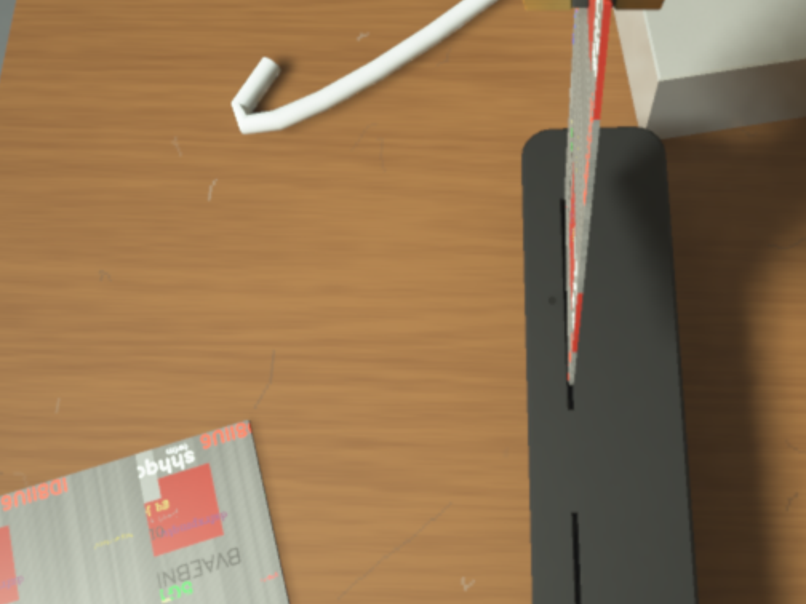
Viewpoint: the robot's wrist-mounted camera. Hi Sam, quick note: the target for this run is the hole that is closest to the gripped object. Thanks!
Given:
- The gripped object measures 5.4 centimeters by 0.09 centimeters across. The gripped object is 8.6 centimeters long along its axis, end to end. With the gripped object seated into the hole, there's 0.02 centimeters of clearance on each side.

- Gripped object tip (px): [569, 275]
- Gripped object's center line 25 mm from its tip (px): [574, 199]
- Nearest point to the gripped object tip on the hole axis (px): [569, 275]
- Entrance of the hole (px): [567, 300]

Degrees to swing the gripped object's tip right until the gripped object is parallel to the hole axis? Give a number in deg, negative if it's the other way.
+1.2

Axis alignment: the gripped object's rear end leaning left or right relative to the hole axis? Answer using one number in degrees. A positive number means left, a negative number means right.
-1.2

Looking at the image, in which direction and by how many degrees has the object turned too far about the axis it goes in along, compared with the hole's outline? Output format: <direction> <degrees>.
clockwise 1.9

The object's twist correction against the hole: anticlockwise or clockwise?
The twist correction is anticlockwise.
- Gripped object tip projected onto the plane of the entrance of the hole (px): [567, 299]

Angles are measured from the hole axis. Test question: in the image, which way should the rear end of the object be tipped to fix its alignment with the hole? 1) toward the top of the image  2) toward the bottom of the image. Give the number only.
2

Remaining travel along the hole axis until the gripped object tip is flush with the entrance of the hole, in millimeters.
Can't tell exactly when looking along the axis: roughly 14 to 33 mm. A side view would settle it.
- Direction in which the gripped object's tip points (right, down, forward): [-0.02, 0.54, 0.84]
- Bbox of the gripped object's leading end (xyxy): [565, 187, 573, 378]
